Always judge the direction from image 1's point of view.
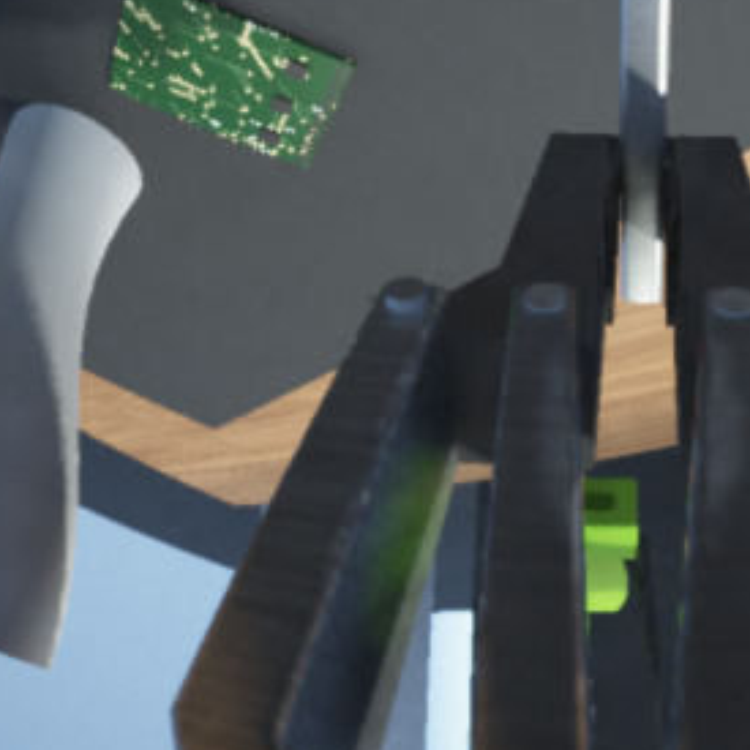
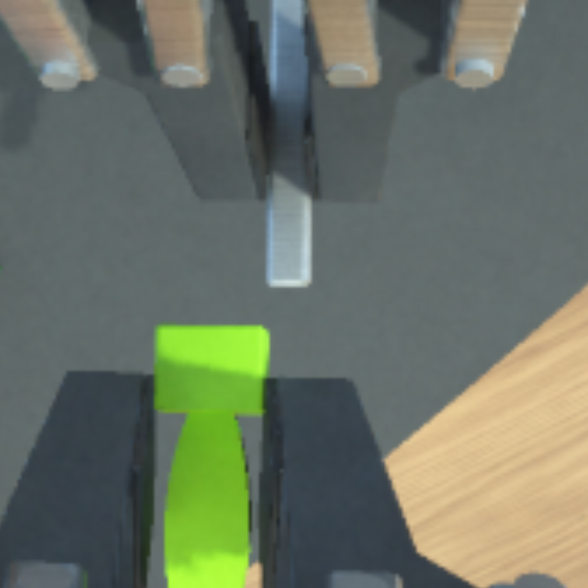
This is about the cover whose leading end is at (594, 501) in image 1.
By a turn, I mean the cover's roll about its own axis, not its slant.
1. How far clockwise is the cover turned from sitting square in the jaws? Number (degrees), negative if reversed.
7
